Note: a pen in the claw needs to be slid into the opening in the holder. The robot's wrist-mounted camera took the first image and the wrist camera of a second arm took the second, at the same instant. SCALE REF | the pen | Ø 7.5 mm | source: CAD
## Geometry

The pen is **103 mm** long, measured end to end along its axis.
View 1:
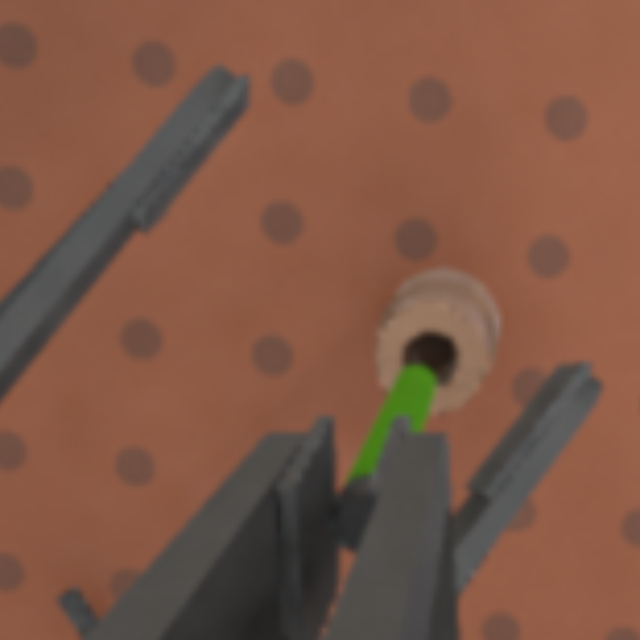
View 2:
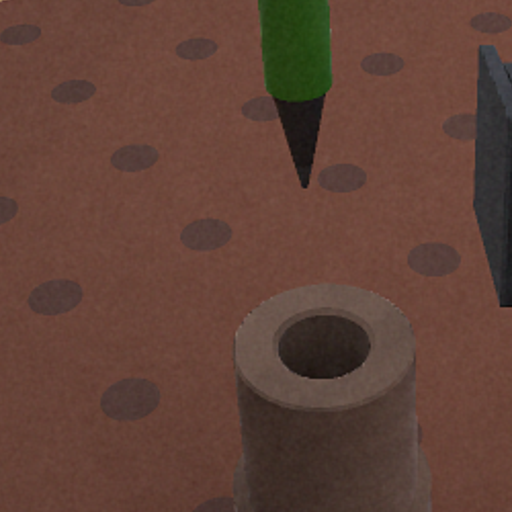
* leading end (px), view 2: [305, 186]
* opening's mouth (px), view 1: [430, 360]
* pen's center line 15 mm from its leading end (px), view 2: [298, 77]
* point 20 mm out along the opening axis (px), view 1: [422, 378]
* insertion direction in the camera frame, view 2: [0.04, 0.82, 0.58]
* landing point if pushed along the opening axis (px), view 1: [430, 350]
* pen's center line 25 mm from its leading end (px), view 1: [411, 397]
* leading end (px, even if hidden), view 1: [421, 371]
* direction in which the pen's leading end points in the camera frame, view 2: [0.04, 0.82, 0.58]
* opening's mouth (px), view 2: [323, 342]
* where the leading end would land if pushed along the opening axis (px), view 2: [314, 334]
